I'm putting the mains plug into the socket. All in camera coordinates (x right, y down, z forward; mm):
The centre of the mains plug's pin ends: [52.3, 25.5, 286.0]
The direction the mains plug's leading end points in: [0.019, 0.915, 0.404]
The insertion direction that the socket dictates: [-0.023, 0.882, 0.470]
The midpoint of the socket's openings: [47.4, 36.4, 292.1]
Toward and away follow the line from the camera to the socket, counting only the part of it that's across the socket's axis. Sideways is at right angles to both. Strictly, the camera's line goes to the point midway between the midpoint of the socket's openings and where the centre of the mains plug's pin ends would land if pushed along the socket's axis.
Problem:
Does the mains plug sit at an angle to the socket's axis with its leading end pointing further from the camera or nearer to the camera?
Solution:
nearer

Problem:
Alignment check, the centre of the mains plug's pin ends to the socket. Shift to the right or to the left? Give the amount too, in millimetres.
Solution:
4.5 mm left

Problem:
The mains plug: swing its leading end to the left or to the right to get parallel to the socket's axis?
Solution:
left
